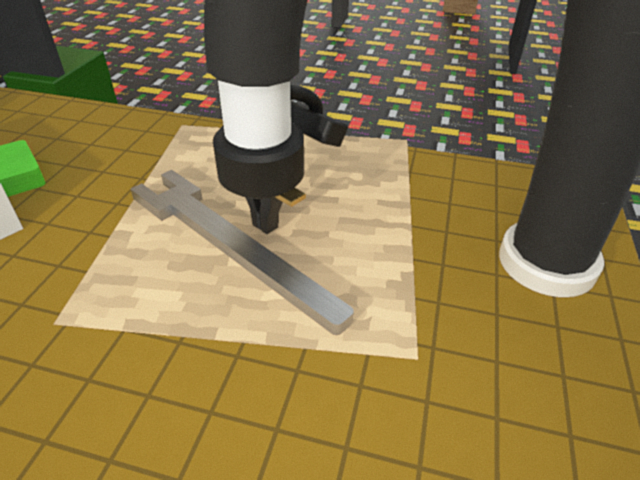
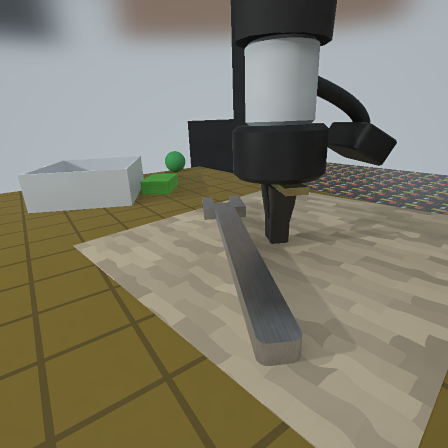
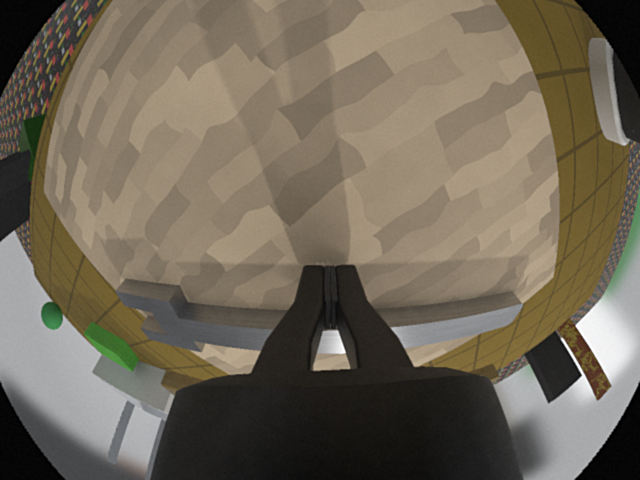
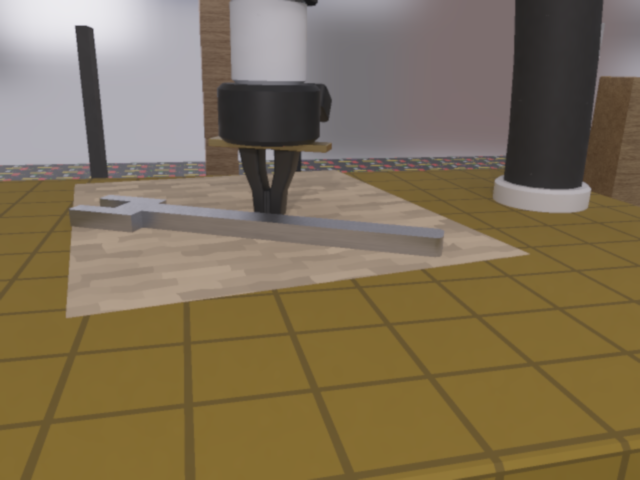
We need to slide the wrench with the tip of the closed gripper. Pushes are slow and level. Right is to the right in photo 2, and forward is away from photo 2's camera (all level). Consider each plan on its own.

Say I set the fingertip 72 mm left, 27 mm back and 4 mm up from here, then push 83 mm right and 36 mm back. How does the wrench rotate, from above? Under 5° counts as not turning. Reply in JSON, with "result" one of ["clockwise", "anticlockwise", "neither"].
{"result": "anticlockwise"}

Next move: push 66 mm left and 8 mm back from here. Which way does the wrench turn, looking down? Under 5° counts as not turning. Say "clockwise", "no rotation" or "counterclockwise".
clockwise

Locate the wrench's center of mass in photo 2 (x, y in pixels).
(234, 235)

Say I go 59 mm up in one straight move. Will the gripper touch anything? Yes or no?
No

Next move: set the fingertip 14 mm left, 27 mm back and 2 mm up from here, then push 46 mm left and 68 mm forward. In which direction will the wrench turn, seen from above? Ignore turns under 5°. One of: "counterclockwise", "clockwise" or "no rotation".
no rotation

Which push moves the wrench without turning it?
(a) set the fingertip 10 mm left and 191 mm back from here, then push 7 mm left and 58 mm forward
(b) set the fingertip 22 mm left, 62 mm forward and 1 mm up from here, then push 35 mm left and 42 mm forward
(a)
